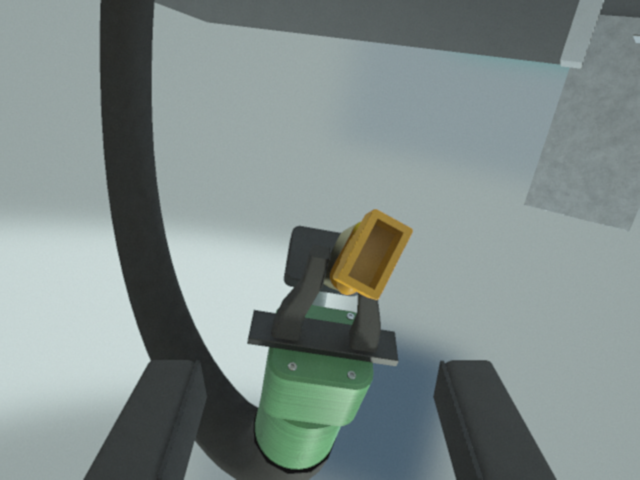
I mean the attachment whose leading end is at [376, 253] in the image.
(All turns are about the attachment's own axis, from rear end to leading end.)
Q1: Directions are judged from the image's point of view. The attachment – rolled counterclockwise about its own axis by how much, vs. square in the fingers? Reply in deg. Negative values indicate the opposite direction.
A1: -18.5
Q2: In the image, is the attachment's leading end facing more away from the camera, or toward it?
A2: toward
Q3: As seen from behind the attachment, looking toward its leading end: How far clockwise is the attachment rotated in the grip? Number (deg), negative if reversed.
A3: -18.5
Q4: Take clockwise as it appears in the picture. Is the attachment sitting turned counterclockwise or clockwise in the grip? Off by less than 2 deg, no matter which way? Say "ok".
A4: clockwise
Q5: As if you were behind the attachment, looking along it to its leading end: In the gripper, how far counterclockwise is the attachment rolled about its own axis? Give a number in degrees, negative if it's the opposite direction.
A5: 18.5
